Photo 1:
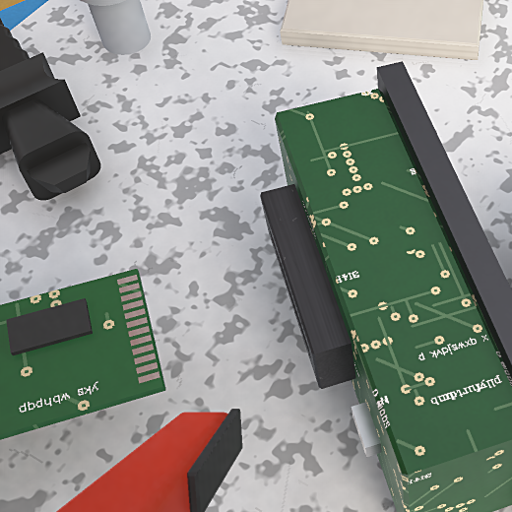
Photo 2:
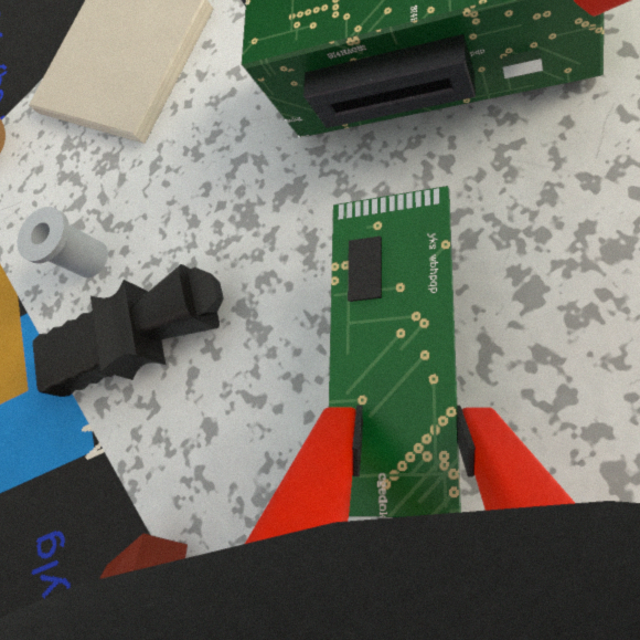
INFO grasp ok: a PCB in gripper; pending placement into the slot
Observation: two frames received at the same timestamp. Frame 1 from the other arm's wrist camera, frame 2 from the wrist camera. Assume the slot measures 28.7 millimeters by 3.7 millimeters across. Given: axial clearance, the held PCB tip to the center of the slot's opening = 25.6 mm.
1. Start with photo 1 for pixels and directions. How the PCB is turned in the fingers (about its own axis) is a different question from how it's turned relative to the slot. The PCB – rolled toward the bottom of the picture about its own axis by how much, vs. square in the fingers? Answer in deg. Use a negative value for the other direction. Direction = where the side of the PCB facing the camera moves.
-19
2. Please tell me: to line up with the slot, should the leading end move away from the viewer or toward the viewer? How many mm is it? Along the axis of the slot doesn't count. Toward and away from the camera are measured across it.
Toward, 0.1 mm
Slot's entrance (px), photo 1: (288, 289)
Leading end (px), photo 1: (151, 327)
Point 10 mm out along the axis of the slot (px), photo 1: (236, 303)
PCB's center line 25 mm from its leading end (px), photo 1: (8, 367)
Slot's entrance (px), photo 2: (389, 97)
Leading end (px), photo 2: (389, 196)
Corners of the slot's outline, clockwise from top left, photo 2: (330, 105), (448, 79), (451, 89), (335, 114)
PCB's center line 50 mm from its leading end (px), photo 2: (391, 423)
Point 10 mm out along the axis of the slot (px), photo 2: (390, 135)
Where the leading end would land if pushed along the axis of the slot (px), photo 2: (389, 97)
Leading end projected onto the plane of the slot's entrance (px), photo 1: (288, 288)
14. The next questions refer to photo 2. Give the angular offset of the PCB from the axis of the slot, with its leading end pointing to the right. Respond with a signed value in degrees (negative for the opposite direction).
0
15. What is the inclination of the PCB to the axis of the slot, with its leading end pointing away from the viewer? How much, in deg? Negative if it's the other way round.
0
